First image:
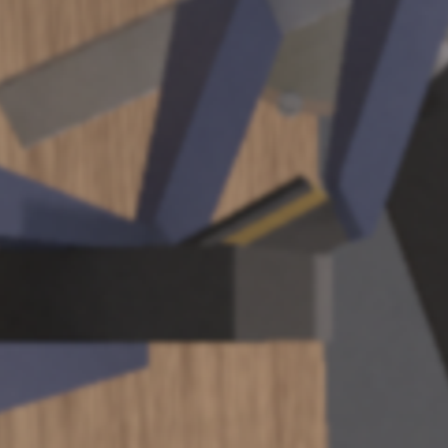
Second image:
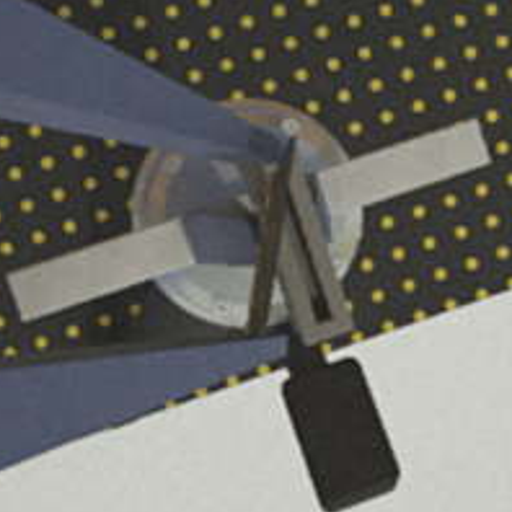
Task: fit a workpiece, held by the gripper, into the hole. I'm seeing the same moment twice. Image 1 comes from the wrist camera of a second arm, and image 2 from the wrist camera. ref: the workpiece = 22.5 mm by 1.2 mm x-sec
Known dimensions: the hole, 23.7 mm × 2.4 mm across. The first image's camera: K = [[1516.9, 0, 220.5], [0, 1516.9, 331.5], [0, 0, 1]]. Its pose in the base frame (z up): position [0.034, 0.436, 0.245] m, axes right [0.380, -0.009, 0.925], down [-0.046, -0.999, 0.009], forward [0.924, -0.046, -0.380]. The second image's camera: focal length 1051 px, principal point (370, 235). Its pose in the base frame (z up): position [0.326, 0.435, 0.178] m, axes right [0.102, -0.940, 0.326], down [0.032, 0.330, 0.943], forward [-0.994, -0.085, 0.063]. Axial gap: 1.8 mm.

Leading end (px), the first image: (203, 234)
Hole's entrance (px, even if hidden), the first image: (191, 300)
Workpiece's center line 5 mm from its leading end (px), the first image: (217, 240)
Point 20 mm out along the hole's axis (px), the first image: (268, 303)
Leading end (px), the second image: (259, 263)
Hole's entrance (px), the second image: (299, 245)
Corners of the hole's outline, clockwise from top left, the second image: (266, 172), (281, 167), (332, 317), (317, 323)
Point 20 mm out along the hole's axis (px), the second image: (312, 252)
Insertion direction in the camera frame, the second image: [-0.15, -0.04, 0.99]
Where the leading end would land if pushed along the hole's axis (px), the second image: (258, 262)
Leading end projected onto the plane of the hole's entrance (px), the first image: (195, 233)
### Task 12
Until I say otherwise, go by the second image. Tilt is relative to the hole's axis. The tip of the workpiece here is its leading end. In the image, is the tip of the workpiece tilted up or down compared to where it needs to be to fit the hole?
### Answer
down
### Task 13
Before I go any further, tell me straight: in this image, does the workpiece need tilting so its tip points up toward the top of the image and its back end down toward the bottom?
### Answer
Yes
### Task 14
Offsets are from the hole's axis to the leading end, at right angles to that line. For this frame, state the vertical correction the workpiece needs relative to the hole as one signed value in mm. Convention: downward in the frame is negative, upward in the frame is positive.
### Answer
+2.5 mm
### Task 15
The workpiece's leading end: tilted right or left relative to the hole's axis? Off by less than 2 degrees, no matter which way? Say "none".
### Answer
none
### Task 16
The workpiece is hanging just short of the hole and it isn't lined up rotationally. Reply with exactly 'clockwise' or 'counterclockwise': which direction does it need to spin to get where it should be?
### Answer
counterclockwise
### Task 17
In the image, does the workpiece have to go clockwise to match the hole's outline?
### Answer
No.
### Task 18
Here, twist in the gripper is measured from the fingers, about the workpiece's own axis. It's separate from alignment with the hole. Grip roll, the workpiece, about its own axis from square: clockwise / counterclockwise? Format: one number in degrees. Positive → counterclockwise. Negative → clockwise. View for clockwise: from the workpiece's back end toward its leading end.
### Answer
-8
